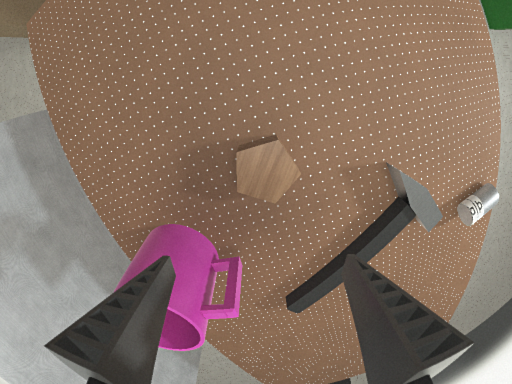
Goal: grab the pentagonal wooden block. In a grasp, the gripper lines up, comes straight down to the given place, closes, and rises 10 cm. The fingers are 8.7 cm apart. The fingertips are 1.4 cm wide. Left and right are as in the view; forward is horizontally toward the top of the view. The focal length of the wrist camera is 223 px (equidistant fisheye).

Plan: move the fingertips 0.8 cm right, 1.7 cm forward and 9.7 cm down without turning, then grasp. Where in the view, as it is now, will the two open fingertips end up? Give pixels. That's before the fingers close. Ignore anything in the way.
(216, 169) and (318, 169)

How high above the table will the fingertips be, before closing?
0.5 cm

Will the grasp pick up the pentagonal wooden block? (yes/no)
yes
